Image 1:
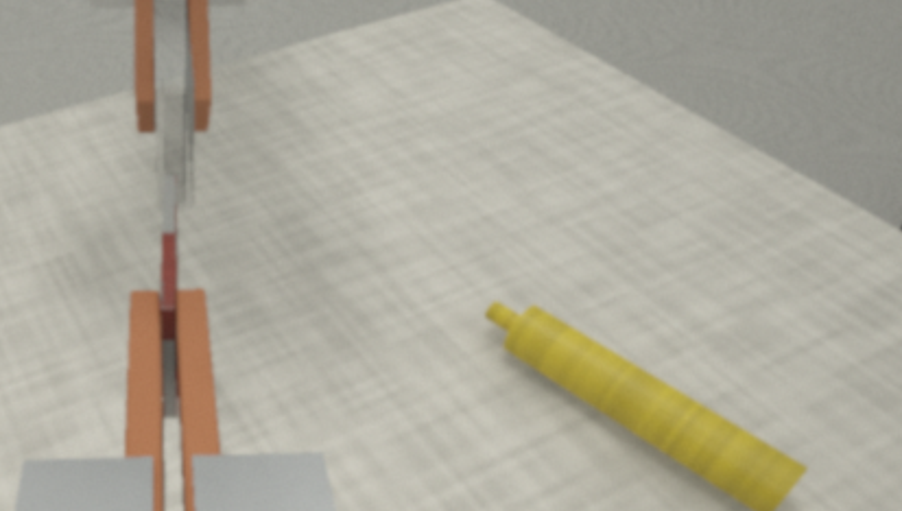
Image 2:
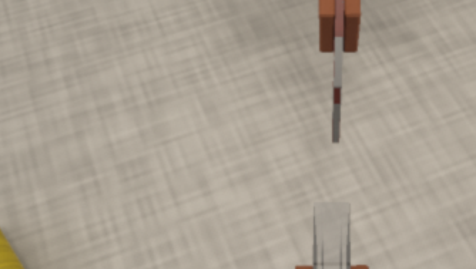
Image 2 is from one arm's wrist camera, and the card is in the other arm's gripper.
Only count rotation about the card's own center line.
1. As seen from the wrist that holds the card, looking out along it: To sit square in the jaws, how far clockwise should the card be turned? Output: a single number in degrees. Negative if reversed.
0
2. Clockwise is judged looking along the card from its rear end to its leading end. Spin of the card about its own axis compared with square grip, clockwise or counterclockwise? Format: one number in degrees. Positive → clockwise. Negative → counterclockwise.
0
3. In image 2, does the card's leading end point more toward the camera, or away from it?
toward
